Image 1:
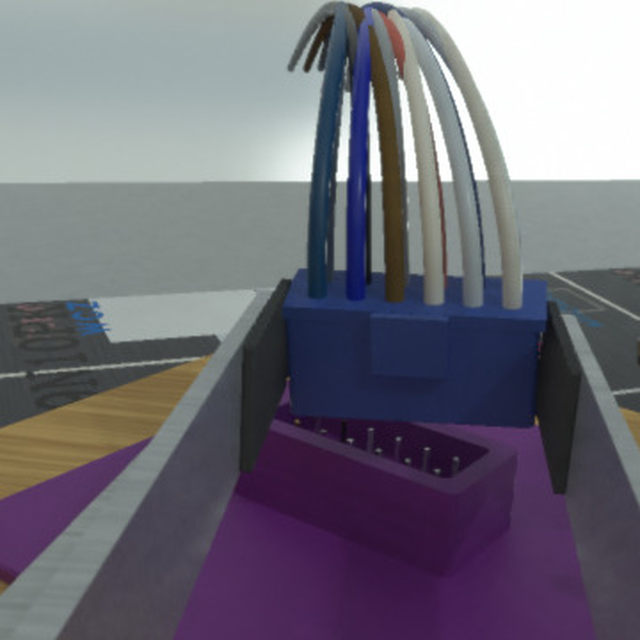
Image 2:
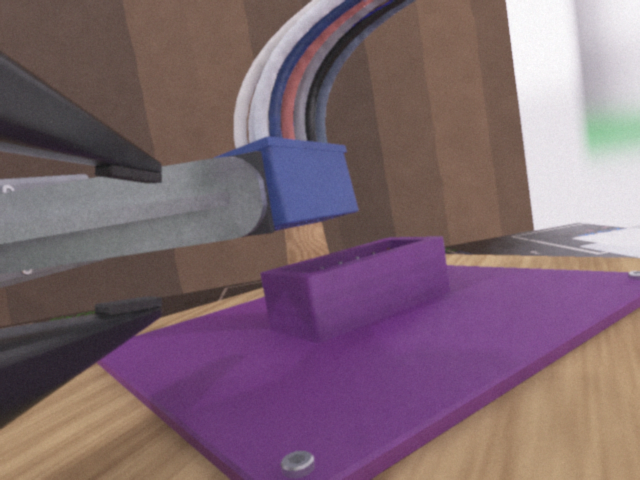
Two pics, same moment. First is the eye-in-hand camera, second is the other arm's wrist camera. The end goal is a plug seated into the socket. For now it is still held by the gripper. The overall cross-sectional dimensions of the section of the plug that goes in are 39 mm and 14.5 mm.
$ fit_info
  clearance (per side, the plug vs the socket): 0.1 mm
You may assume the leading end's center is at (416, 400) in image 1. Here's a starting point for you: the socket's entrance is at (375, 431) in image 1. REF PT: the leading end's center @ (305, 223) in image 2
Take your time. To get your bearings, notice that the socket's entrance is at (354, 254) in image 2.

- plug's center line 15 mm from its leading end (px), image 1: (416, 317)
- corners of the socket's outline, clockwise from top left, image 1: (260, 414), (314, 390), (493, 450), (447, 480)
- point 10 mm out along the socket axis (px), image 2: (348, 216)
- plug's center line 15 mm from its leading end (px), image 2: (290, 166)
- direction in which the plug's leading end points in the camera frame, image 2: [0.25, 0.97, 0.00]
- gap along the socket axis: 10.5 mm
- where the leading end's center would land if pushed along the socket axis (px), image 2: (312, 262)
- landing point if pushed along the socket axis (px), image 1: (412, 458)
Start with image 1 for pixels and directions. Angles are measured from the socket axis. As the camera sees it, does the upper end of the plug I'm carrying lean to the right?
No
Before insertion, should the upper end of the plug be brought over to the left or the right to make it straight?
right
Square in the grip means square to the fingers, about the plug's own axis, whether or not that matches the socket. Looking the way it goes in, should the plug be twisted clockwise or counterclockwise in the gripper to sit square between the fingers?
It should be twisted counterclockwise in the gripper.
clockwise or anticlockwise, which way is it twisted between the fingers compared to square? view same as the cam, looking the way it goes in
clockwise
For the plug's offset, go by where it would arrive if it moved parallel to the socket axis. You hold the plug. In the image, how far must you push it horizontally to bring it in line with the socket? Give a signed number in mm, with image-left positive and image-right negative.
+6.6 mm
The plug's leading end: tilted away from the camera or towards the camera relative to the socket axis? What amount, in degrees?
away, 7°
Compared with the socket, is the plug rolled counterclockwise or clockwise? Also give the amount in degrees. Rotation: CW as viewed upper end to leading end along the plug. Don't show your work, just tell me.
counterclockwise, 27°
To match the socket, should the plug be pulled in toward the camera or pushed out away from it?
Pushed out
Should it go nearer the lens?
No
